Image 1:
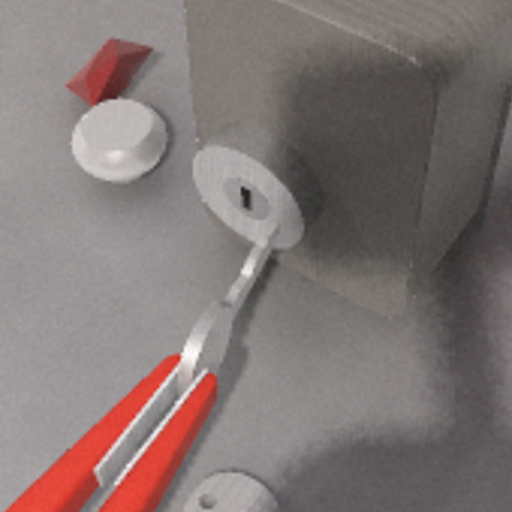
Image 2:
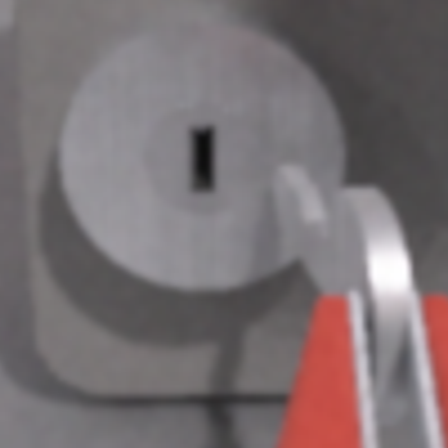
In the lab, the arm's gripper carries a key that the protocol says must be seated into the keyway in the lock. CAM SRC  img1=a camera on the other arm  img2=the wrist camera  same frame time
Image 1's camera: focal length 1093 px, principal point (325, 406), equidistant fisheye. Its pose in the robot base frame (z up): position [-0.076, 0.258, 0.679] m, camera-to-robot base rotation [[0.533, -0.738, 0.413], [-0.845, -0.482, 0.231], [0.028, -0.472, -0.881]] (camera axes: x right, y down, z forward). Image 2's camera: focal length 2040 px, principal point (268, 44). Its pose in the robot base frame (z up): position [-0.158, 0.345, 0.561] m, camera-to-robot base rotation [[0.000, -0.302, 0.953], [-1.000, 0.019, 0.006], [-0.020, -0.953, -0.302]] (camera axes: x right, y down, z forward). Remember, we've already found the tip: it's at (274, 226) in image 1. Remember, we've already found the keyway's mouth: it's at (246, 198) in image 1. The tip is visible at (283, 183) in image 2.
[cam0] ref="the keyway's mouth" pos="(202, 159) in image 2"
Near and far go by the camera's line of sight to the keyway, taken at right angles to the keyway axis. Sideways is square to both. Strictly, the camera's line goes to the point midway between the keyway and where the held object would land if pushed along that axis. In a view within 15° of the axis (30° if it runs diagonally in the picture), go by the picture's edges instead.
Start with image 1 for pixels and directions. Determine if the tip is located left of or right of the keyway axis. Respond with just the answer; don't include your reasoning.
right
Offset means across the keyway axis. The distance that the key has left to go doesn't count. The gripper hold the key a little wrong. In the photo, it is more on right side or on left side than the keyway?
Right side
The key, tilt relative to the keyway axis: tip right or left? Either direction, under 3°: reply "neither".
left
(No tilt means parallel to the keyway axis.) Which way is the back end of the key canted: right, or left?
It's canted right.
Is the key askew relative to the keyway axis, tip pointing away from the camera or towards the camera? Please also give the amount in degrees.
8° away
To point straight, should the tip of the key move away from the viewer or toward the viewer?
toward
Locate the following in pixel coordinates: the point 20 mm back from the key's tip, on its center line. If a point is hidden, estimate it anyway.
(239, 289)
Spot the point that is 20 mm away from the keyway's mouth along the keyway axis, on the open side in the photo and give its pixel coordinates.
(195, 257)
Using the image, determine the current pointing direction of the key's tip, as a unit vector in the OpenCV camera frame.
[0.36, -0.78, 0.51]
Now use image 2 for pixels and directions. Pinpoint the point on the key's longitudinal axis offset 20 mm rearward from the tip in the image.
(322, 242)
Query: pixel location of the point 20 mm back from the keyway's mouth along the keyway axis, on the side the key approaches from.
(196, 229)
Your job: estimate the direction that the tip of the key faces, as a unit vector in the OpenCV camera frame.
[-0.19, -0.23, 0.95]
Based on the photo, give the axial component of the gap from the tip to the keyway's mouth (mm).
1.7
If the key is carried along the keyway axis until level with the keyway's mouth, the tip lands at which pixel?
(283, 178)
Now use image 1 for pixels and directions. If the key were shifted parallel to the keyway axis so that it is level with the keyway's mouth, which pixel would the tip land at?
(278, 221)
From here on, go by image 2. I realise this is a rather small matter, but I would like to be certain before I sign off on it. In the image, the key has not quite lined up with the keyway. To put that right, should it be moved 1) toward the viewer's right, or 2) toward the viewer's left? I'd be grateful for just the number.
2
